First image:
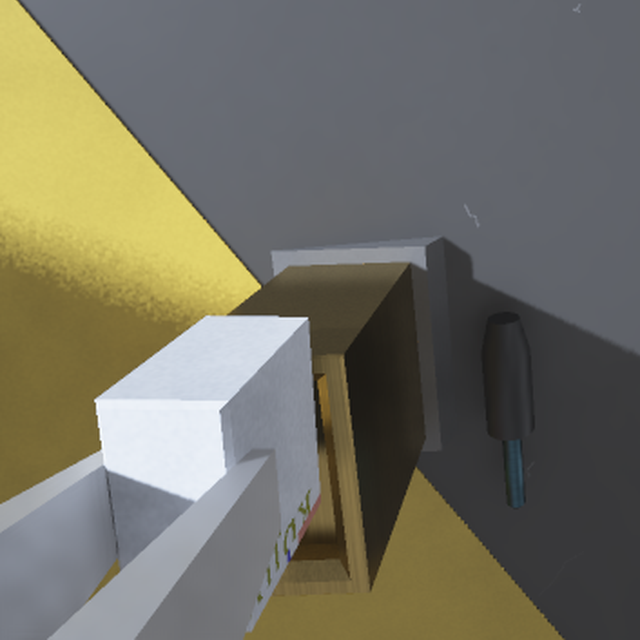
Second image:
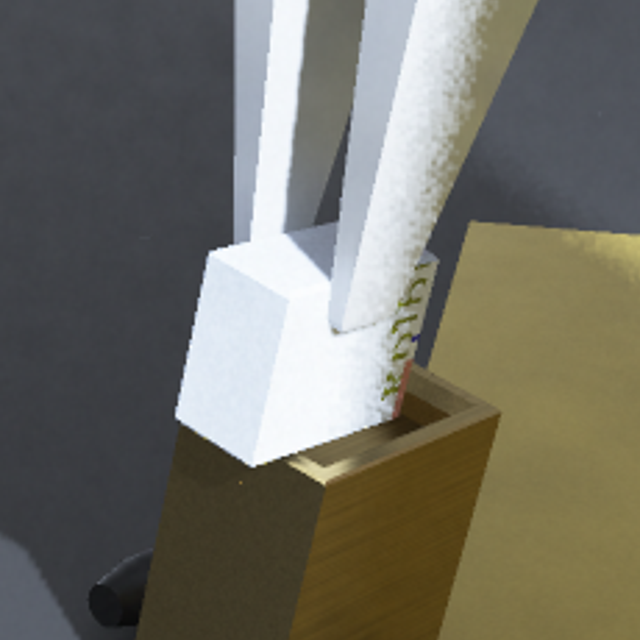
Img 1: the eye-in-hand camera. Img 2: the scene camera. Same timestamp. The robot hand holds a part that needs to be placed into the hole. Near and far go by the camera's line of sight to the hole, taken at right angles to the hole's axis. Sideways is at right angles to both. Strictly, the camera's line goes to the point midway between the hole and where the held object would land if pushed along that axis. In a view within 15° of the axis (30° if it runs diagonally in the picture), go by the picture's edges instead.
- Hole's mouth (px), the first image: [273, 483]
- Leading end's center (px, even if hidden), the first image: [267, 409]
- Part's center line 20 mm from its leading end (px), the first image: [189, 505]
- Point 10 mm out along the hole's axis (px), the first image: [240, 532]
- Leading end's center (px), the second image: [288, 421]
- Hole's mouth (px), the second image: [348, 404]
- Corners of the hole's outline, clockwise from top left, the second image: [235, 406], [372, 357], [455, 402], [321, 456]
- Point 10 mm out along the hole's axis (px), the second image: [365, 334]
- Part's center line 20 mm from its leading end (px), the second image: [322, 275]
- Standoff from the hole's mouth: 0 mm
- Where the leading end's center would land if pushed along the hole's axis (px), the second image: [287, 422]
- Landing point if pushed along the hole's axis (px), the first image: [268, 409]

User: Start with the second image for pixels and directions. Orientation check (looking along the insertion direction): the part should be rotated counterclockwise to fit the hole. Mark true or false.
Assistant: True

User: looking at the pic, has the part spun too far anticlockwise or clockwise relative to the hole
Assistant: clockwise

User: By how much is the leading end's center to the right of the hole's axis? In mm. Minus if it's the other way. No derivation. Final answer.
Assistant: -7

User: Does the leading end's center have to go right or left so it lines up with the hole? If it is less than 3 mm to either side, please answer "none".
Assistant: Right

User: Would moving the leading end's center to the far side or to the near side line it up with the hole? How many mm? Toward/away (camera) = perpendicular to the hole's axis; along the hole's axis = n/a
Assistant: Far side, 9 mm

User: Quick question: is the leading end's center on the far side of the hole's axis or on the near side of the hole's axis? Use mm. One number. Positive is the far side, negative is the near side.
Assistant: -9

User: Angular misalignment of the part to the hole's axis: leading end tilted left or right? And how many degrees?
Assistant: 0 degrees

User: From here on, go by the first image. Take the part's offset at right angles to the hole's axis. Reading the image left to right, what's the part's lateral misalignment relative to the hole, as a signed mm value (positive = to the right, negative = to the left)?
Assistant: -6 mm

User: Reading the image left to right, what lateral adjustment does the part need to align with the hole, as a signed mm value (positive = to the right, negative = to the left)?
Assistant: +6 mm
